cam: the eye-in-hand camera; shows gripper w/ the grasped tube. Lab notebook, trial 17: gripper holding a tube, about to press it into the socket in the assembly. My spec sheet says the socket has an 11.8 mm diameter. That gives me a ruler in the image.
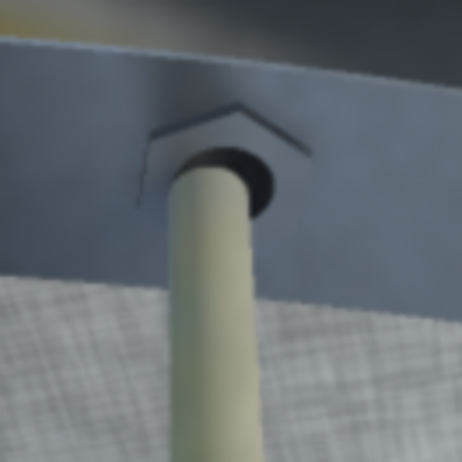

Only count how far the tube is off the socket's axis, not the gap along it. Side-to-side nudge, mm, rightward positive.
1.9 mm
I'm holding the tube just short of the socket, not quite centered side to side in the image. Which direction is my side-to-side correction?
Rightward.
